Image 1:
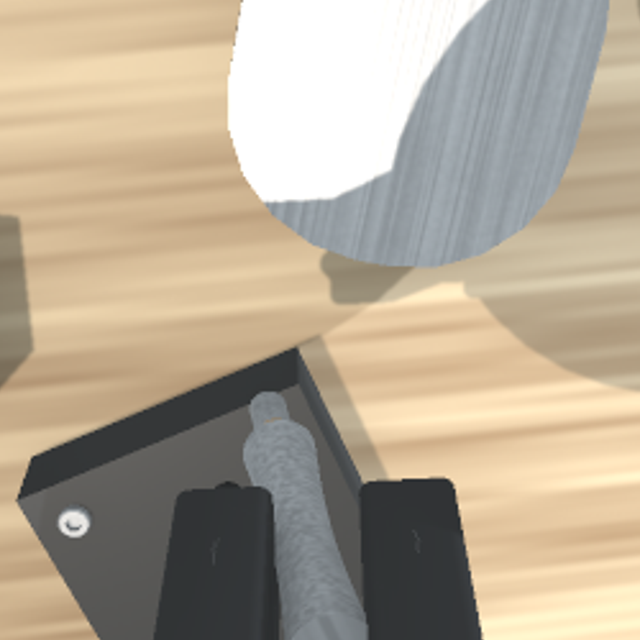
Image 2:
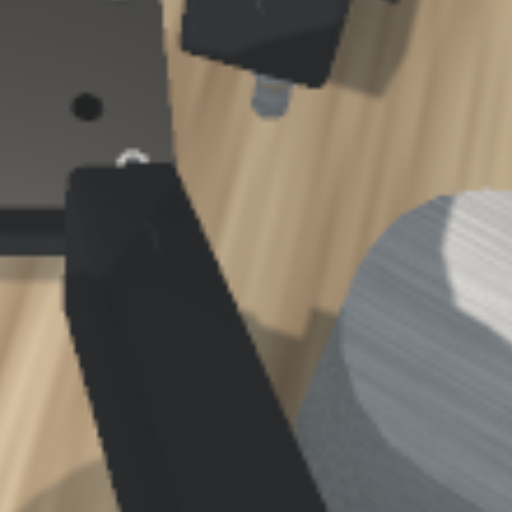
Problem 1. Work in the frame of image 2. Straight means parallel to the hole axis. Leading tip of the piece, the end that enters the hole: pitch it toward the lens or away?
Toward the lens
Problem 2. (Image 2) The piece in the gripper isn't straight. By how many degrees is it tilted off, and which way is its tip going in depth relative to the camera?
6.5°, tip away from the camera
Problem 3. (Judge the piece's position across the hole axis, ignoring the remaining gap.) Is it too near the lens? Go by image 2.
Yes
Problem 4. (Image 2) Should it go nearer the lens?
No
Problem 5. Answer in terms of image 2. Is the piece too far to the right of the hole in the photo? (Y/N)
Y
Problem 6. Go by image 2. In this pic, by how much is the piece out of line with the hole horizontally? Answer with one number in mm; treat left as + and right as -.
-21 mm
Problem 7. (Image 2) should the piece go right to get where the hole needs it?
no
